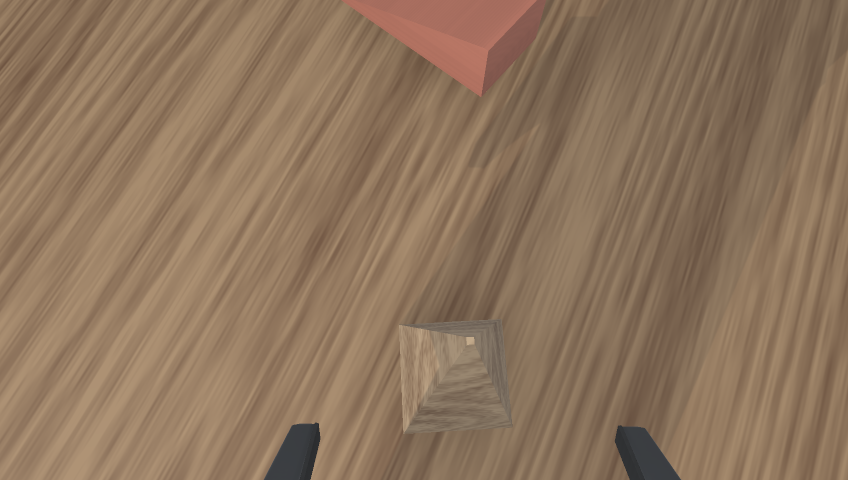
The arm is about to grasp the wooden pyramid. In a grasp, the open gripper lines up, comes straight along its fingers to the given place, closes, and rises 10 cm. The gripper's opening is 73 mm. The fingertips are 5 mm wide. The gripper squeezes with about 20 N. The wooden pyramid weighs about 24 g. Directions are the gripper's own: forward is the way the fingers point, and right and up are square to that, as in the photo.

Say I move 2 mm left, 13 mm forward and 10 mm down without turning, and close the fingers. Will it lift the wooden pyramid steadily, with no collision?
No.
